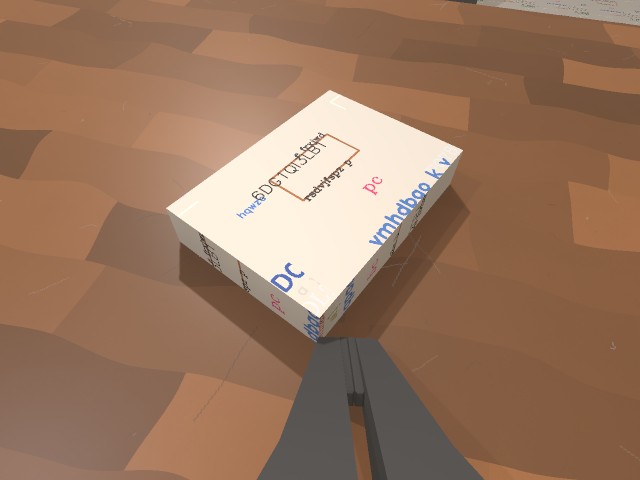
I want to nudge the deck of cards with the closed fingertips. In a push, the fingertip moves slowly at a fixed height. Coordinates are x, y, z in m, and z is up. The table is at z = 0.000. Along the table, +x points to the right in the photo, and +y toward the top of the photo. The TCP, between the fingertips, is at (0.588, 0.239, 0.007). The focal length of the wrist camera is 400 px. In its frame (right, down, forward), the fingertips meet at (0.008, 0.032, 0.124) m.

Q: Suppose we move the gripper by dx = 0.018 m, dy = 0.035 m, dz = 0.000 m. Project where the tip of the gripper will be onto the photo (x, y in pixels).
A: (391, 252)

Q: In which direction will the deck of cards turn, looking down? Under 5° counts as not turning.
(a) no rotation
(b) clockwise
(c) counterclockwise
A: a

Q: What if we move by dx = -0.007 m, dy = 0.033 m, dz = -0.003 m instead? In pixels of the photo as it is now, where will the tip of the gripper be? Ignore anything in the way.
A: (323, 259)
